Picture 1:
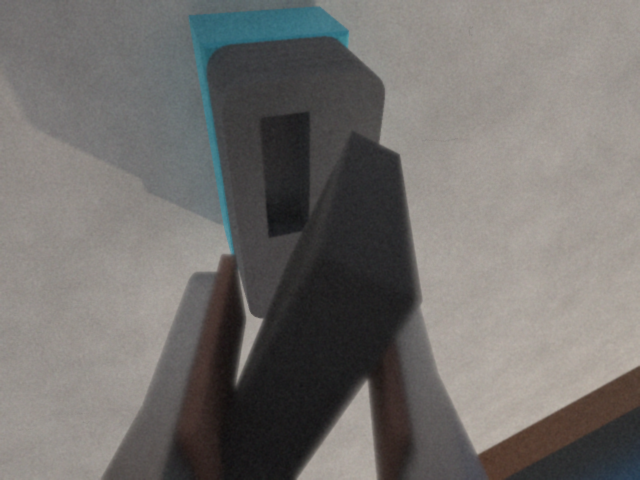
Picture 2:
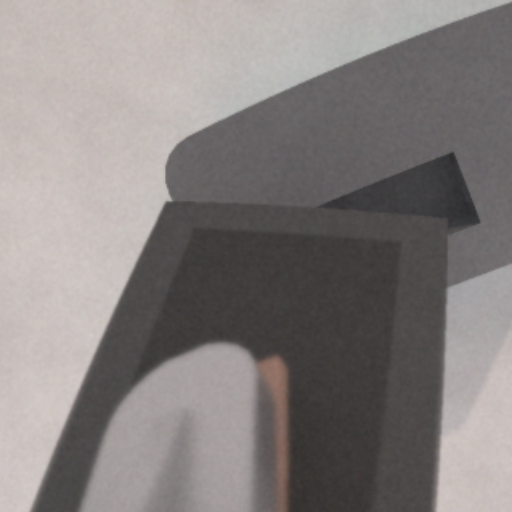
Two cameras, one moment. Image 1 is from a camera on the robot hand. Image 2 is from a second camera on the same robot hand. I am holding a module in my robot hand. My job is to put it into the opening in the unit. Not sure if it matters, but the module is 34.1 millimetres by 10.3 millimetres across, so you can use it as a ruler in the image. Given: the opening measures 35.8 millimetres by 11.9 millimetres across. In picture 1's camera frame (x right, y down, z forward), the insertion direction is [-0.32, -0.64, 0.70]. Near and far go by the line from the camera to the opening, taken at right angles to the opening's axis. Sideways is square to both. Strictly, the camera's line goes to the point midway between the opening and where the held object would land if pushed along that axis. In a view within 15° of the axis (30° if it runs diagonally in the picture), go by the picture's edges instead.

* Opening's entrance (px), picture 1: (287, 180)
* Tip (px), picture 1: (337, 215)
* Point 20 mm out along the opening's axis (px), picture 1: (311, 230)
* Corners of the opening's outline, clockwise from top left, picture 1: (258, 118), (310, 111), (309, 229), (268, 238)
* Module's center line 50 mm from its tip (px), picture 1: (295, 391)
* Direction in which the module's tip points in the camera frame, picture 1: [0.13, -0.43, 0.89]
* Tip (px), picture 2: (304, 239)
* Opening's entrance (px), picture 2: (361, 229)
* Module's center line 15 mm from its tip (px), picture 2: (282, 330)
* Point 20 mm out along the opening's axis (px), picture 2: (359, 254)
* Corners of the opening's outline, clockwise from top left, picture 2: (243, 238), (453, 151), (480, 222), (274, 304)
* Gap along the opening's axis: 22.7 mm
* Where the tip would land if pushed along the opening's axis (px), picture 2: (318, 213)
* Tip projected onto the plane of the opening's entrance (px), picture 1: (305, 159)
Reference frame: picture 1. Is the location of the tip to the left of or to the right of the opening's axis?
Right
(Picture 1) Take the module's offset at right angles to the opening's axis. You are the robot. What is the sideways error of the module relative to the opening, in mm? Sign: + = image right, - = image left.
+6.5 mm
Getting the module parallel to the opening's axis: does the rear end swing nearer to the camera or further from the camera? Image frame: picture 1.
Further
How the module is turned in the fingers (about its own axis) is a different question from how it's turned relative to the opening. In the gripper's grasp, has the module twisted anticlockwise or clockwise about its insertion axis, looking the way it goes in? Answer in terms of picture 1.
Clockwise
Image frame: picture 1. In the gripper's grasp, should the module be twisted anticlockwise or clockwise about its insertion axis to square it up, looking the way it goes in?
Anticlockwise
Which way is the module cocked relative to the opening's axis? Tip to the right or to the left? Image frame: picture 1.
Right
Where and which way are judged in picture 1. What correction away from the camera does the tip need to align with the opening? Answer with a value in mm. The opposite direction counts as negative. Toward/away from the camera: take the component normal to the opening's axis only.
3.0
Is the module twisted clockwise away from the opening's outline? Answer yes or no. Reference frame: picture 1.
Yes
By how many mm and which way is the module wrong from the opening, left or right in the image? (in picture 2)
6.8 mm left
